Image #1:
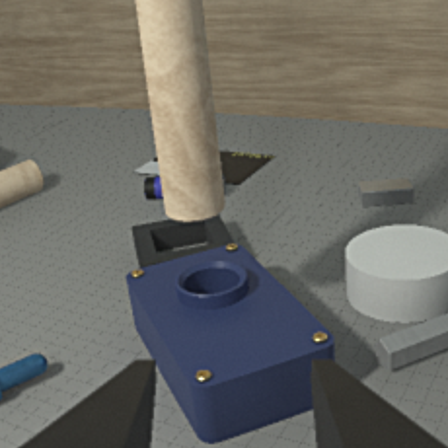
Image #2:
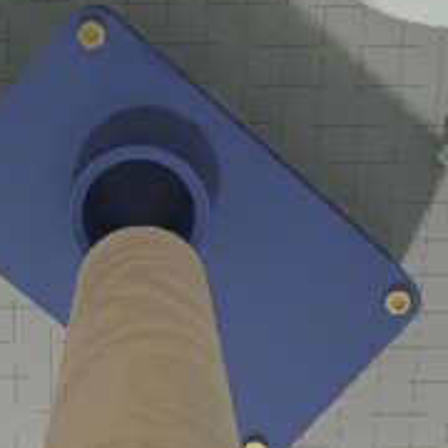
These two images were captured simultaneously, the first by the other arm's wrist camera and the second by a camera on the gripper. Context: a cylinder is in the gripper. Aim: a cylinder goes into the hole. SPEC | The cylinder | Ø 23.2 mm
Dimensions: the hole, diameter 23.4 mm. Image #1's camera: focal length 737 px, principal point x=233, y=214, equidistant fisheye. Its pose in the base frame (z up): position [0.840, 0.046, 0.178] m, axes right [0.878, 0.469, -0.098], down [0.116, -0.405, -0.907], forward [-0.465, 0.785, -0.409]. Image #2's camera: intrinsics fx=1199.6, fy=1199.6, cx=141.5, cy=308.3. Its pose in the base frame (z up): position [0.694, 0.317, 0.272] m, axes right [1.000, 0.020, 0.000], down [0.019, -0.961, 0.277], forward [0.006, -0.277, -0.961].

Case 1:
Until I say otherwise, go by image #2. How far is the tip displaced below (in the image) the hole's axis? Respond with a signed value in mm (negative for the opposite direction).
6
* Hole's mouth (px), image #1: x=211, y=277
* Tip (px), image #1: x=195, y=210
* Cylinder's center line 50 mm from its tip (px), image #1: x=179, y=84
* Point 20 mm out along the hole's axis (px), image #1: x=205, y=233
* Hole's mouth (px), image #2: x=138, y=217
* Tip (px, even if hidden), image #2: x=142, y=288
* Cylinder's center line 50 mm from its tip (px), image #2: x=142, y=383
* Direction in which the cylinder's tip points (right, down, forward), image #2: [0.00, -0.28, 0.96]
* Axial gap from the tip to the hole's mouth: 33 mm
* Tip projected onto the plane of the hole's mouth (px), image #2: x=141, y=246
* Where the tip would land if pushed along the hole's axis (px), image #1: x=205, y=284
